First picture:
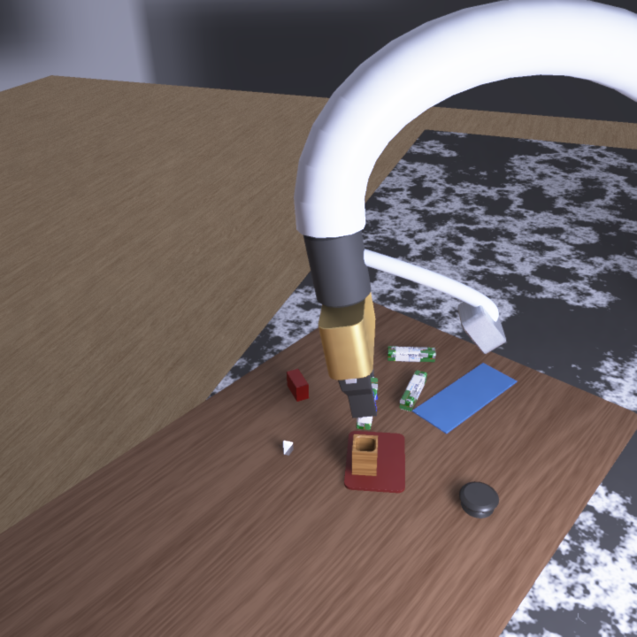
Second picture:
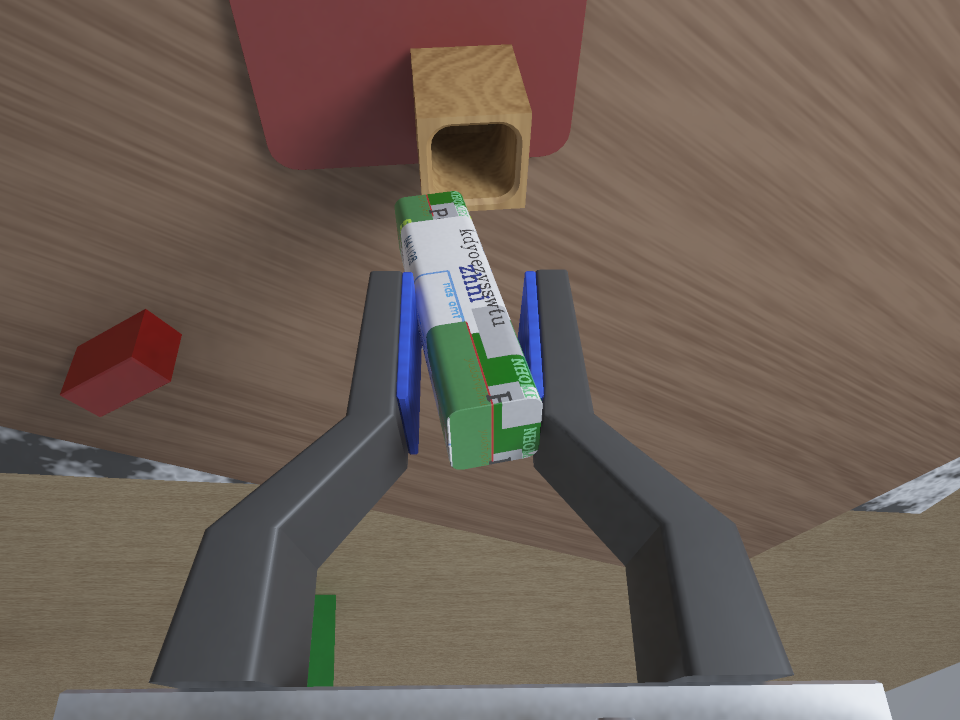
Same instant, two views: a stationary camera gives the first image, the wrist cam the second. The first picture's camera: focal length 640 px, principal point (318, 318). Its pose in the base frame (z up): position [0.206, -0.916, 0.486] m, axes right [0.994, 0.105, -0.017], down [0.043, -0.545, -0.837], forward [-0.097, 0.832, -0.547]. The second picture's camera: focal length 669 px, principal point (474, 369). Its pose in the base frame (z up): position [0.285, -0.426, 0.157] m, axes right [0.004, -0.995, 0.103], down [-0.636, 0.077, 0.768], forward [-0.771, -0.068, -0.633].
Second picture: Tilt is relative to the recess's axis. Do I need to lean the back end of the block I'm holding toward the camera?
No.

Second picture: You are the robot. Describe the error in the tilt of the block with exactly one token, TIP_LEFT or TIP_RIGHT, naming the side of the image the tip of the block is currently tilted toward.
TIP_LEFT

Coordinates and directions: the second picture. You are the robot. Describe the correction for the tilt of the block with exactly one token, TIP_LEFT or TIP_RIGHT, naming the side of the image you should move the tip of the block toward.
TIP_RIGHT

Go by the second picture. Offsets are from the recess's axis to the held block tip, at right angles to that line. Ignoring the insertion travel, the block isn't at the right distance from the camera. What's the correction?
Bring it closer to the camera.

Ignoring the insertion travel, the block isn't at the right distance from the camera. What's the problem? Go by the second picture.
It's too far from the camera.

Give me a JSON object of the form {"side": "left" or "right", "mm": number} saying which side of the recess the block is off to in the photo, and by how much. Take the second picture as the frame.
{"side": "left", "mm": 11}

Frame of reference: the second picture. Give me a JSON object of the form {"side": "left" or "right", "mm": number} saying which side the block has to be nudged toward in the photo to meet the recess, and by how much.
{"side": "right", "mm": 11}
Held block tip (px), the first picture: (363, 423)
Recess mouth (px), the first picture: (365, 443)
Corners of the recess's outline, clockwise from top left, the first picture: (356, 436), (375, 437), (374, 451), (355, 449)
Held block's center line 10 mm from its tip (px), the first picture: (364, 417)
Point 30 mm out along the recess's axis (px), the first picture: (366, 421)
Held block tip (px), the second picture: (430, 223)
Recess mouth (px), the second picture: (474, 166)
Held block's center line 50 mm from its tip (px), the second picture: (481, 389)
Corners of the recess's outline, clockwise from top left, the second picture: (430, 130), (518, 125), (514, 199), (434, 203)
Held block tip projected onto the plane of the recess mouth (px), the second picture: (426, 179)
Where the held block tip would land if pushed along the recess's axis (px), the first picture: (363, 435)
